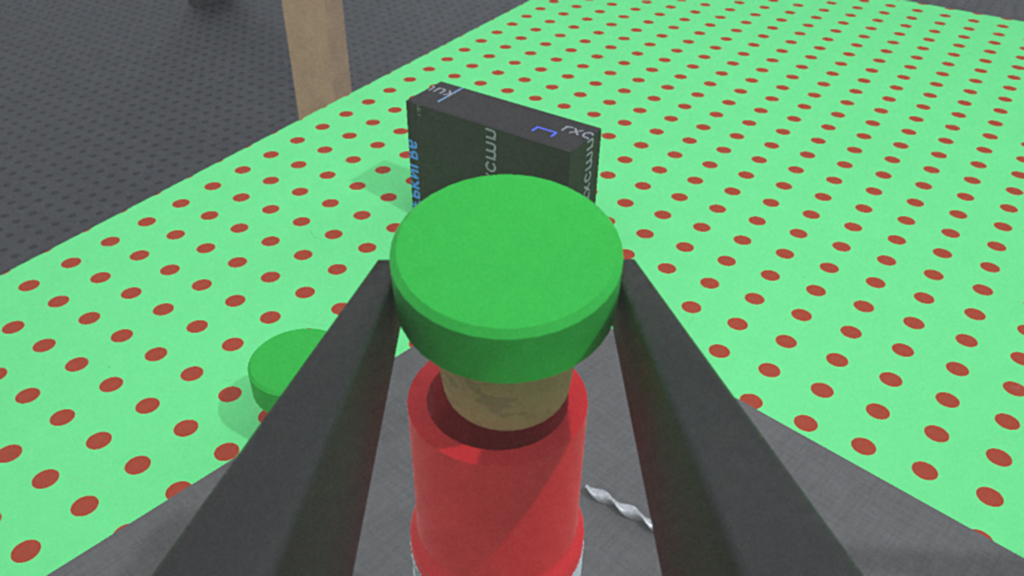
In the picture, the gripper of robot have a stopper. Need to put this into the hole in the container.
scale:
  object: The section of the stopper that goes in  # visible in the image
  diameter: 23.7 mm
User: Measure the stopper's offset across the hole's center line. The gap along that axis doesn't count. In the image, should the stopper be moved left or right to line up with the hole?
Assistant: Left
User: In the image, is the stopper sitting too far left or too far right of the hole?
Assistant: Right
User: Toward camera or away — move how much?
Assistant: 0.8 mm toward the camera.
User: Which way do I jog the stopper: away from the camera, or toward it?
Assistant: toward
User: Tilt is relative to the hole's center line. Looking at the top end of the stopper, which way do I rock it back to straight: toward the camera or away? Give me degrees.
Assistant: Away from the camera, 10°
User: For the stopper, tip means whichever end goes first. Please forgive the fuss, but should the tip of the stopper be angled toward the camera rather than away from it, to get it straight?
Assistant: Yes
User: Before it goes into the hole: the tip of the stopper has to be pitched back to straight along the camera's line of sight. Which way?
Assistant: Toward the lens
